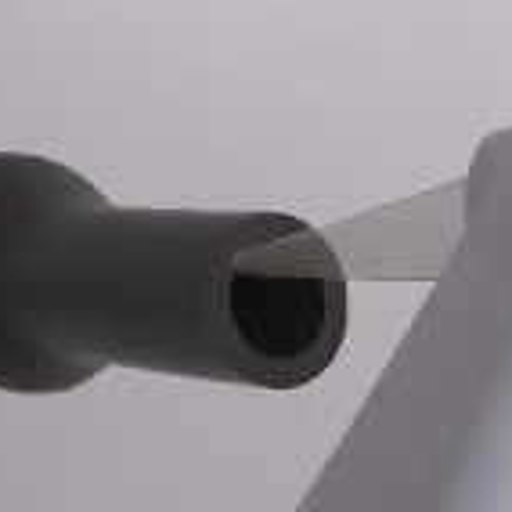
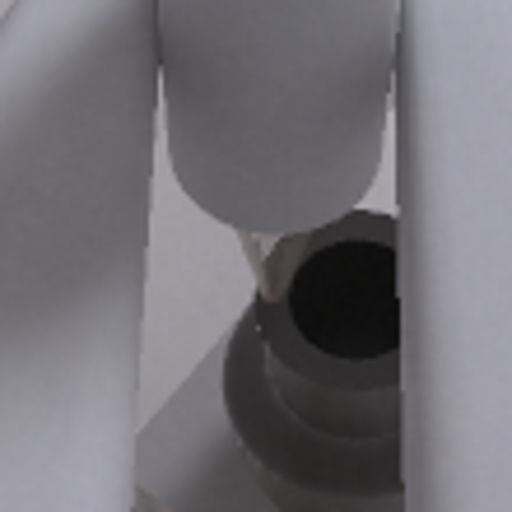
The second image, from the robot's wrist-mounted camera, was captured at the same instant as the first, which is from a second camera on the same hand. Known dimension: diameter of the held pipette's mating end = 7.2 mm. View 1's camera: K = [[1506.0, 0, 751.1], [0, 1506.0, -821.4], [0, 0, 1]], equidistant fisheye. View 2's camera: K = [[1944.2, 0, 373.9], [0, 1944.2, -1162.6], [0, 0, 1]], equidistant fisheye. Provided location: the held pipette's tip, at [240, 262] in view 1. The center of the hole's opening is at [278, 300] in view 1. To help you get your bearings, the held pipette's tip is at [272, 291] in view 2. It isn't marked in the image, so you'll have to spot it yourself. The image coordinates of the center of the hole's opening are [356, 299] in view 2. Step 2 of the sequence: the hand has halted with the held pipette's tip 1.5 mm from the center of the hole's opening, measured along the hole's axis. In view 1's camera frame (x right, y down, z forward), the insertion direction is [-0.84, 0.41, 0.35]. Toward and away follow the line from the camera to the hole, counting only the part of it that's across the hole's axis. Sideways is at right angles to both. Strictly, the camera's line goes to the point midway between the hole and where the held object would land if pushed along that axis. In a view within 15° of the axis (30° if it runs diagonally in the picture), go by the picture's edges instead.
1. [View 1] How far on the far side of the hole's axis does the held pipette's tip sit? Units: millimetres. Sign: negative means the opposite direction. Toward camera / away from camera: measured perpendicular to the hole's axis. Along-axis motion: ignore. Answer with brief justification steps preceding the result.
View 1: tip at [240, 262], hole at [278, 300]
View 2: tip at [272, 291], hole at [356, 299]
Let g be the gap along the axis, d the offset away from view 1's camera, and s the offset downward in view 1
s ≈ -2.5 mm
In view 1 it looks -2.4 mm out along the axis: 0.66 g + 0.75 d + 0.01 s = -2.4
In view 2 it looks -5.2 mm across the axis (right is positive): 0.9 d + 0.44 s = -5.2
Solving: g = 1.6 mm, d = -4.6 mm
So: -4.6

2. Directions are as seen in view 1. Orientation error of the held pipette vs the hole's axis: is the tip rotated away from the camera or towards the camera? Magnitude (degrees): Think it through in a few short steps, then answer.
If it were straight, the held pipette would be seen about 40° from end-on
It's seen about 47° from end-on
Its tail end leans 47 - 40 = 7° away from the camera, so its tip points towards the camera
So: 7° towards

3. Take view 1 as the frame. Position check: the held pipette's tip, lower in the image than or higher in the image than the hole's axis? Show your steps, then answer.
Tip at [240, 262], hole at [278, 300]
Gap along the axis ≈ 1.5 mm
Pushed straight in, it lands at [225, 262]
Its miss has a component of 35.4 px up in the image
Scale that way ≈ 14.24 px/mm
Offset = 35.4 / 14.24 = 2.5 mm
So: higher

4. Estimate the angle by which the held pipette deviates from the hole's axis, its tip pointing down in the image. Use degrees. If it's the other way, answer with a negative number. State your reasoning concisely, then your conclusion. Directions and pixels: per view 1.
Tip at [240, 262]
10 mm back along its center line: [360, 248]
If it were straight, that would be at [348, 267]
The difference has a component of 20.0 px up in the image
At about 15.55 px/mm, that's 20.0 / 15.55 = 1.3 mm
Its tail end leans asin(1.3 / 10) = 7° that way, so its tip points down in the image
So: 7
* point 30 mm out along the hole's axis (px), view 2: [353, 177]
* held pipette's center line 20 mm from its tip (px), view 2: [274, 161]
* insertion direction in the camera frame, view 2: [0.00, 0.82, 0.57]
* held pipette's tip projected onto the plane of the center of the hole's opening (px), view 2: [273, 296]
